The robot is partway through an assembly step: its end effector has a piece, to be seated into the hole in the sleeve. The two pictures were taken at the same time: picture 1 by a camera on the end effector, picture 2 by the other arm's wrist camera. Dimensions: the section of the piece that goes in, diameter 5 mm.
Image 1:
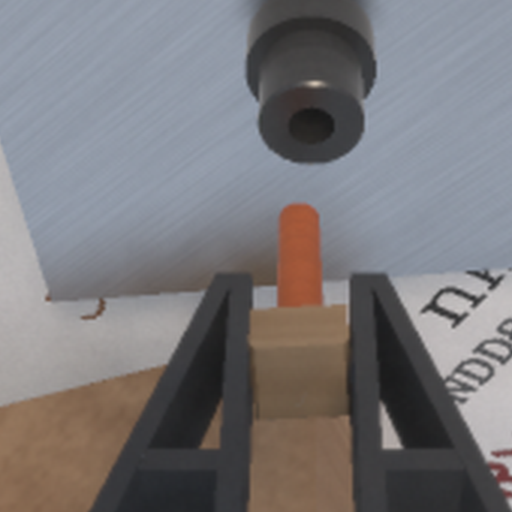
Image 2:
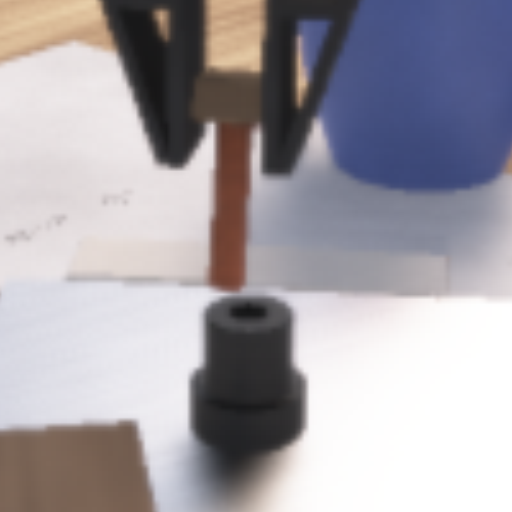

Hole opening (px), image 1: (311, 126)
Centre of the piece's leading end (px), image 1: (299, 220)
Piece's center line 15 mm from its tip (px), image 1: (300, 295)
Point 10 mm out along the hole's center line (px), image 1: (312, 180)
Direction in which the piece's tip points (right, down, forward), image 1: [-0.01, -0.40, 0.92]
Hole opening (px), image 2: (248, 312)
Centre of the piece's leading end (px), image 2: (226, 286)
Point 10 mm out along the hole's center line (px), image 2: (249, 247)
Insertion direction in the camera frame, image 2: [-0.01, 0.87, 0.49]
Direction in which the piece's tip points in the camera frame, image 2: [-0.06, 0.94, 0.32]
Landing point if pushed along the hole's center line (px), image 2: (225, 337)
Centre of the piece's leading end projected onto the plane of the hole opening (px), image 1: (299, 178)
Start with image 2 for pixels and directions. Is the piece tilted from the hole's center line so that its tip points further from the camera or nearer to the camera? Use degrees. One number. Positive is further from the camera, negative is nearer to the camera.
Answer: -10
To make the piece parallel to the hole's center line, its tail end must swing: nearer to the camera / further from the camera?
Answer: Nearer
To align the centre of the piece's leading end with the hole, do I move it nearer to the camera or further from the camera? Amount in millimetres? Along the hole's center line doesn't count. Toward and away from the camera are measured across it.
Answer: 7.9 mm further
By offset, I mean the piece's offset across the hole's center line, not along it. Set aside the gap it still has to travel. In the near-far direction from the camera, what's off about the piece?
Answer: It's too near the camera.
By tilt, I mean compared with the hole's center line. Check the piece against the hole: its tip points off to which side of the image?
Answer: Left
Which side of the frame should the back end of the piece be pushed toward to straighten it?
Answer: Left
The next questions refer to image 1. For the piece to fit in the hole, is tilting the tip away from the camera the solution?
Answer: No
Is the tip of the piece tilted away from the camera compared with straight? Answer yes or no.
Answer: yes
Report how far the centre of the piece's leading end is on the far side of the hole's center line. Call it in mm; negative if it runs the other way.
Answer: 8.4
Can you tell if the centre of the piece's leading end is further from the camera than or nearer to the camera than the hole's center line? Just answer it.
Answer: Further
